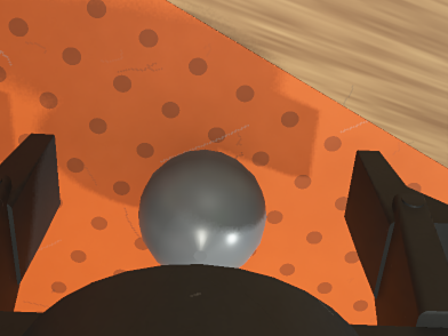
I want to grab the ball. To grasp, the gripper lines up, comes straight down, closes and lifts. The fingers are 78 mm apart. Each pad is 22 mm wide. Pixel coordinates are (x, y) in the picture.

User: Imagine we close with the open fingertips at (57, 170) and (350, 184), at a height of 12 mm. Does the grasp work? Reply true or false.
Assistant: true
